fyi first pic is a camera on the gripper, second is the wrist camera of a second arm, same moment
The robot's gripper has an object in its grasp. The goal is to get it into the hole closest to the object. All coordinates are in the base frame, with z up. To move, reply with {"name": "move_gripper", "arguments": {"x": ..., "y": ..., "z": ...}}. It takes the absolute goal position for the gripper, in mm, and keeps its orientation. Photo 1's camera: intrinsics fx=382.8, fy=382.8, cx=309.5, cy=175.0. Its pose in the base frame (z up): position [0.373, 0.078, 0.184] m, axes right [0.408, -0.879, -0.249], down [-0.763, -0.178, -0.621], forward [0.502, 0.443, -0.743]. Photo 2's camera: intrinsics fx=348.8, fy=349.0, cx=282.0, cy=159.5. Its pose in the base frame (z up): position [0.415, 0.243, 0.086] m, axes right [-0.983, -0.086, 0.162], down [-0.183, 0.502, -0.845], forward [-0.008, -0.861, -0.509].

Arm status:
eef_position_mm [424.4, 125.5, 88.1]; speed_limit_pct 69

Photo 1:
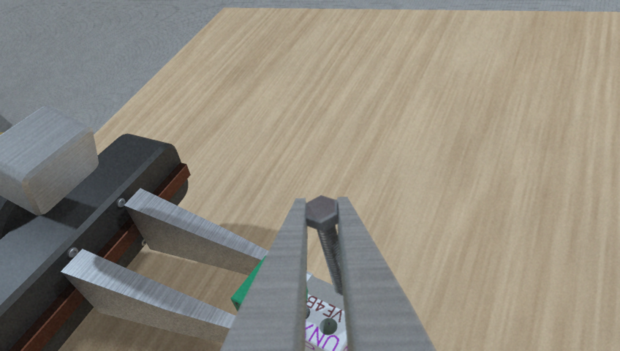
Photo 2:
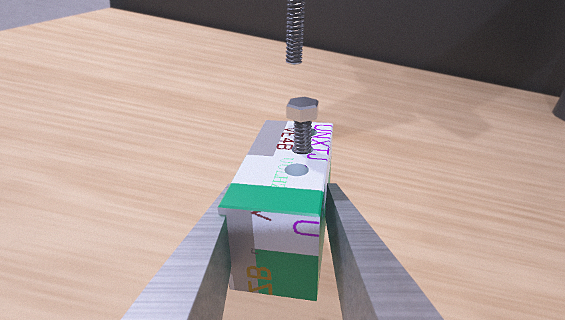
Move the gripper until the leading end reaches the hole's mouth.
{"name": "move_gripper", "arguments": {"x": 415.1, "y": 132.3, "z": 66.3}}
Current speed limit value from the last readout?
69%
